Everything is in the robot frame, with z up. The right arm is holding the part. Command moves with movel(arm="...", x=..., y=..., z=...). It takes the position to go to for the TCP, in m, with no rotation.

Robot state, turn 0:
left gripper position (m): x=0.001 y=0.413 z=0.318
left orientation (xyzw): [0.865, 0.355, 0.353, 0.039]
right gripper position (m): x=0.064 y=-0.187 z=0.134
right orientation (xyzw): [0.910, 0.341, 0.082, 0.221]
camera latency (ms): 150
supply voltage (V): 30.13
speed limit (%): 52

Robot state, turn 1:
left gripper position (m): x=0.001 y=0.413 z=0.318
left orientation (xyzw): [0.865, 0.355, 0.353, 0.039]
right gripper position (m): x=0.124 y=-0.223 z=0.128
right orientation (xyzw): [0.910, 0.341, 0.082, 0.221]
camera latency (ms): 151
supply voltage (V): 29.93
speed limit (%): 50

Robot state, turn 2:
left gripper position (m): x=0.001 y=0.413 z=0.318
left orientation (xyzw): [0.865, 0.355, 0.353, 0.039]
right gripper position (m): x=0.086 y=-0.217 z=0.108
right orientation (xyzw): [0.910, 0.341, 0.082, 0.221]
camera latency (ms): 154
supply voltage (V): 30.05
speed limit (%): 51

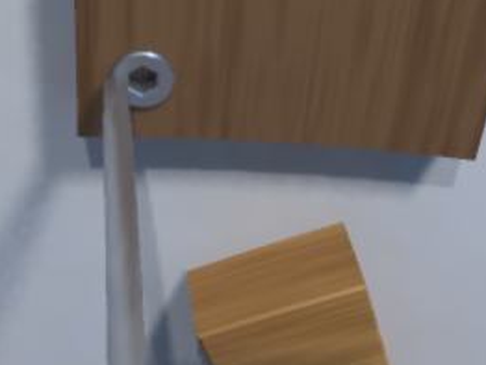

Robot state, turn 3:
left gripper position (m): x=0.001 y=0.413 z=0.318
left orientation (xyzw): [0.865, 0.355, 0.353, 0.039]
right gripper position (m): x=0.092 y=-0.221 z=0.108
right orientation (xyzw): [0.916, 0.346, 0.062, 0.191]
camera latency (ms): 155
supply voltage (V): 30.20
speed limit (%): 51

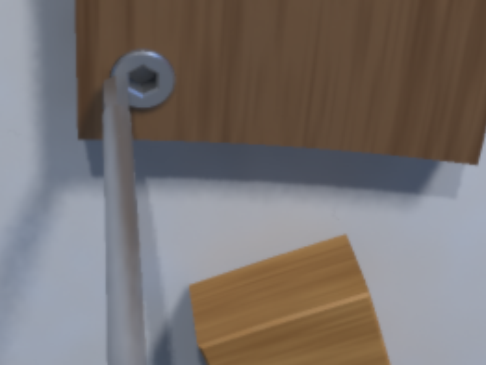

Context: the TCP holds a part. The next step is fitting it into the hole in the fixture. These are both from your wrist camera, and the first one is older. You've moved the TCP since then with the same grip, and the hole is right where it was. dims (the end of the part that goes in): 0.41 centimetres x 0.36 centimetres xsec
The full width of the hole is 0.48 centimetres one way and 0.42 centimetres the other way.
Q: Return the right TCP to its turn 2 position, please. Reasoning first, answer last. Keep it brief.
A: Now at x=0.092 y=-0.221 z=0.108
Move by x=-0.006 y=0.004 z=0.000
x: 0.092 - 0.006 = 0.086
y: -0.221 + 0.004 = -0.217
z: 0.108 + 0.000 = 0.108
Final answer: movel(arm="right", x=0.086, y=-0.217, z=0.108)
